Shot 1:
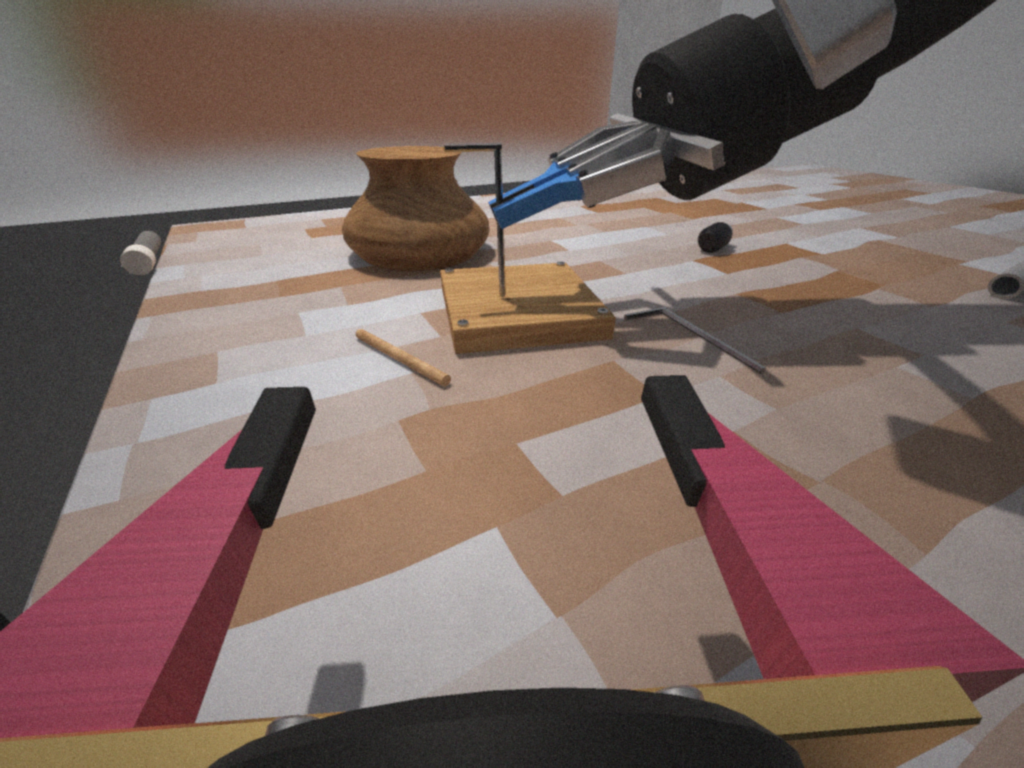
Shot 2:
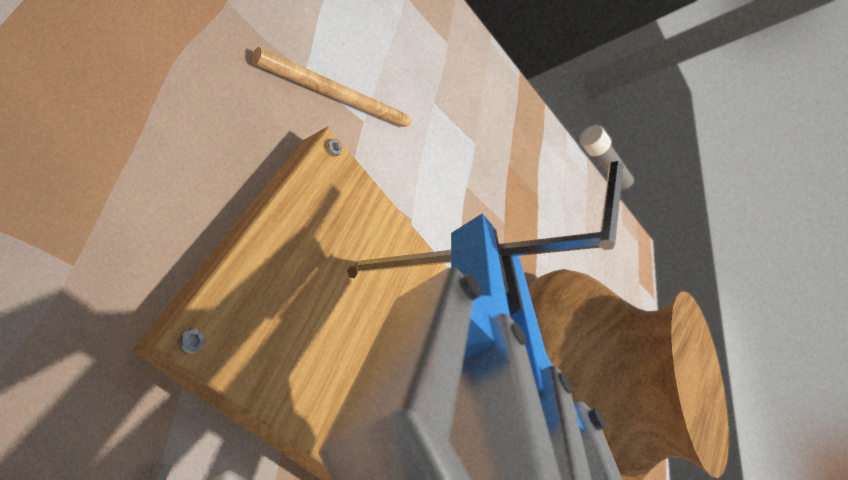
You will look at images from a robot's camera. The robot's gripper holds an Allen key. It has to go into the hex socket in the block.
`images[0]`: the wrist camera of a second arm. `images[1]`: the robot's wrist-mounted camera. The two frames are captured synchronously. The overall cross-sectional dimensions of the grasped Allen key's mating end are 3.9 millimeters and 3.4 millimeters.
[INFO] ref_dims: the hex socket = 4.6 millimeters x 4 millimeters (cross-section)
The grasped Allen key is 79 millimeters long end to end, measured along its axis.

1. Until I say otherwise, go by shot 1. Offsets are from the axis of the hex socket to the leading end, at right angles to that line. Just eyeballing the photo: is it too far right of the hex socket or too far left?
It's too far left.
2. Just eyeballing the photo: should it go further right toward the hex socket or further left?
It should go further right.
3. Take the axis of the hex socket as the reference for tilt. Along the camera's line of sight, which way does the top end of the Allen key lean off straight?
Away from the camera
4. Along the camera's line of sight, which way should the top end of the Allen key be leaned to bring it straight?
Toward the camera
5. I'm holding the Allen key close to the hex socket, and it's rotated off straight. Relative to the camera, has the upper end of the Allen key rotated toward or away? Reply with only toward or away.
away
